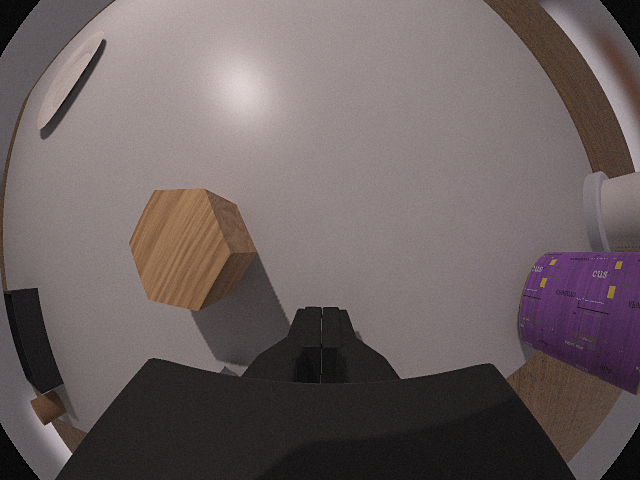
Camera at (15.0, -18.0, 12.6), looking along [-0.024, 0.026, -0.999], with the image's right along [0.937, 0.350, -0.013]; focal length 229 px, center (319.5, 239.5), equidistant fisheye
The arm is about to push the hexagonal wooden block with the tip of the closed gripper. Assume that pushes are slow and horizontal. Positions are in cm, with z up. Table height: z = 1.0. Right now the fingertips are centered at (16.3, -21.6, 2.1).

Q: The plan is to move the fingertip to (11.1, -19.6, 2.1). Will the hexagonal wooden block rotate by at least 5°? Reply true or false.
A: true

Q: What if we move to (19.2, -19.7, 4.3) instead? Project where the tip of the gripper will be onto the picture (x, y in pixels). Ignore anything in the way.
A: (408, 324)
